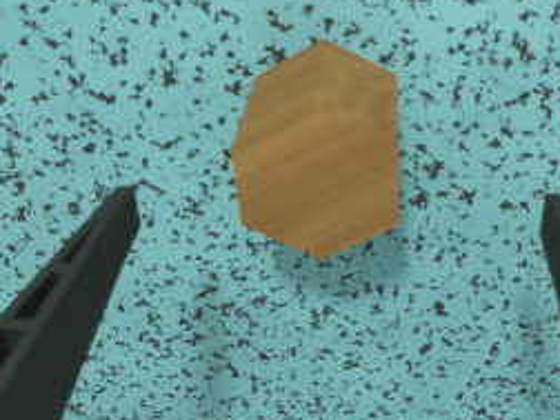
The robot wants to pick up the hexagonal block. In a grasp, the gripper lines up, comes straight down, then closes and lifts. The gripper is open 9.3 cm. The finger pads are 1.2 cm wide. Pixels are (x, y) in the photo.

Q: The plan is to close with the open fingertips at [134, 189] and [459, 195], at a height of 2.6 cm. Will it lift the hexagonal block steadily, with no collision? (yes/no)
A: yes
